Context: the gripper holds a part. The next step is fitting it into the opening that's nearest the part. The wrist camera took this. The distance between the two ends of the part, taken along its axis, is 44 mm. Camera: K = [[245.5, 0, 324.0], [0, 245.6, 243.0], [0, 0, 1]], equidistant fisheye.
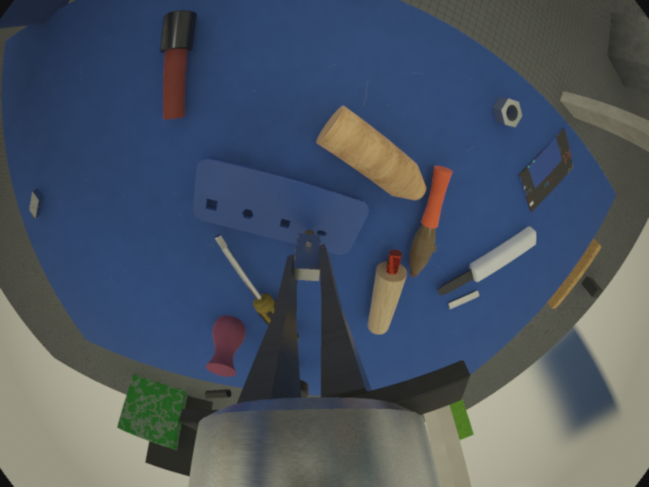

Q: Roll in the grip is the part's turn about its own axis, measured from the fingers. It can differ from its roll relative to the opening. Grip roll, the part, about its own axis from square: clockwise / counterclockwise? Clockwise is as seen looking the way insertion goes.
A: clockwise
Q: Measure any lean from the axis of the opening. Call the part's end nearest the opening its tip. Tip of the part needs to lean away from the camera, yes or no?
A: No
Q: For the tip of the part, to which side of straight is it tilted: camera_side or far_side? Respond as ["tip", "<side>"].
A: ["tip", "far_side"]
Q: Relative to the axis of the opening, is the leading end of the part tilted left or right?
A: right
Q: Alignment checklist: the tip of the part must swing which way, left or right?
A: left
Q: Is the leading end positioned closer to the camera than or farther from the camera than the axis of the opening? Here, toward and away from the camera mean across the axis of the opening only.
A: closer
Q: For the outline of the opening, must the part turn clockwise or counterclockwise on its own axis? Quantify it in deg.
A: Unclear from this view: somewhere between 35.0° clockwise and 4.0° clockwise. A closer look or another angle would help.
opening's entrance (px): [321, 233]
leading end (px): [309, 231]
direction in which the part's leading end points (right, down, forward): [-0.02, -0.55, 0.83]
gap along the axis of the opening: 2.5 mm
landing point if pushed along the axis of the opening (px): [309, 229]
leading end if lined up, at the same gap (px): [321, 235]
